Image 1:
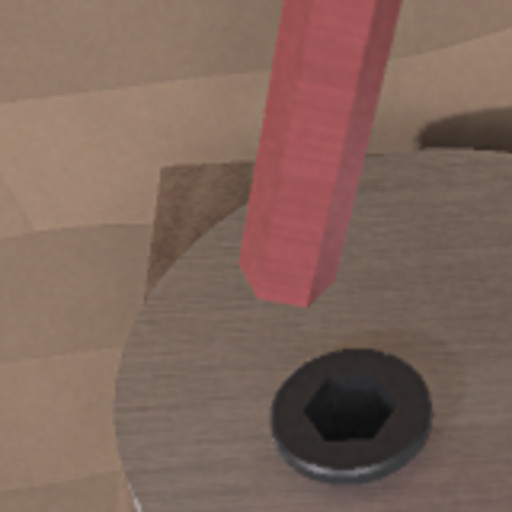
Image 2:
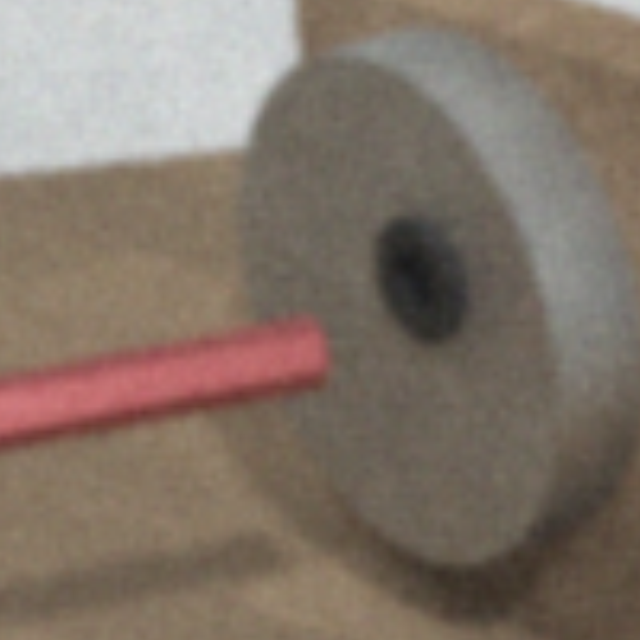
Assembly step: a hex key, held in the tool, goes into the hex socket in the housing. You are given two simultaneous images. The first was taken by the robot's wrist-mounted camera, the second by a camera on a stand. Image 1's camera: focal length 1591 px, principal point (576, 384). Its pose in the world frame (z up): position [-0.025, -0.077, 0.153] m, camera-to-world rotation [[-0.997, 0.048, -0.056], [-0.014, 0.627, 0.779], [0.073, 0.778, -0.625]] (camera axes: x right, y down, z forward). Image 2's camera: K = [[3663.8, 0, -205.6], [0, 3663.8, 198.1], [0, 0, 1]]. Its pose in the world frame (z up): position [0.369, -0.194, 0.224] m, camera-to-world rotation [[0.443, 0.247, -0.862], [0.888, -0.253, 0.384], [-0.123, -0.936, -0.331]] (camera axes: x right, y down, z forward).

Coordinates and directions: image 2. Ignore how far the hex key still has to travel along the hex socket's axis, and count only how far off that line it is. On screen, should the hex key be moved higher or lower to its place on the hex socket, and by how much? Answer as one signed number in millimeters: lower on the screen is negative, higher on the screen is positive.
+5 mm
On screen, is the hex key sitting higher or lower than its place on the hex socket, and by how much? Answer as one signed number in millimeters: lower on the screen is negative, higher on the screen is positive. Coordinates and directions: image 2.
-5 mm
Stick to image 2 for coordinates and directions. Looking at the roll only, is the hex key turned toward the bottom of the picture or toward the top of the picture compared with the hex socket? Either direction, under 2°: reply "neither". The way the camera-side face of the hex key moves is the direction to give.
down
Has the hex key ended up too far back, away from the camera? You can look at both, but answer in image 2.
No
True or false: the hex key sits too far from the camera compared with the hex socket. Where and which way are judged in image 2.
False
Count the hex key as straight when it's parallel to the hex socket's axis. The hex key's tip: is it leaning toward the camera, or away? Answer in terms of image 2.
toward
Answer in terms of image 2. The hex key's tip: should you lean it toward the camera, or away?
away
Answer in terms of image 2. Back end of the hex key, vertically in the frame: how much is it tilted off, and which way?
7.1°, up
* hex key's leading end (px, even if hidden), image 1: (286, 276)
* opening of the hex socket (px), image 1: (350, 407)
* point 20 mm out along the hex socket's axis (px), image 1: (326, 284)
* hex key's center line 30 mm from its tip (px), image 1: (333, 48)
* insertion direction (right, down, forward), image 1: [0.01, 0.63, 0.78]
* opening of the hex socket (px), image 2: (412, 282)
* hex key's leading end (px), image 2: (320, 351)
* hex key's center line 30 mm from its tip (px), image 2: (97, 395)
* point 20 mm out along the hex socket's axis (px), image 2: (287, 323)
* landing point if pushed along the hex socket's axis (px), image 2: (434, 313)
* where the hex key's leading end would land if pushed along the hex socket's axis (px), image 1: (310, 388)
